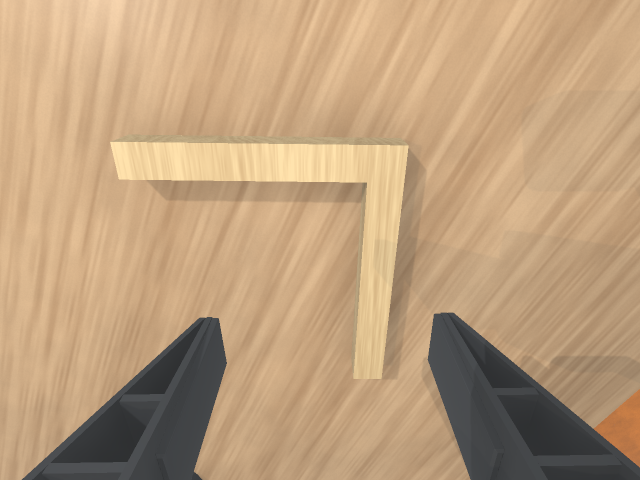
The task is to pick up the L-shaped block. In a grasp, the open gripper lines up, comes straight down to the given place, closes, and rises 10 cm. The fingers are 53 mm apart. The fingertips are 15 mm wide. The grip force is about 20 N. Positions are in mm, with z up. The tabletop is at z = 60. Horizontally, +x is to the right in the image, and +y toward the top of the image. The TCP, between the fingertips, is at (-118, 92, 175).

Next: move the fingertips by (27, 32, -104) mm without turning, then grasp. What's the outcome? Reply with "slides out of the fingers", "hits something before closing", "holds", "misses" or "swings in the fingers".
hits something before closing
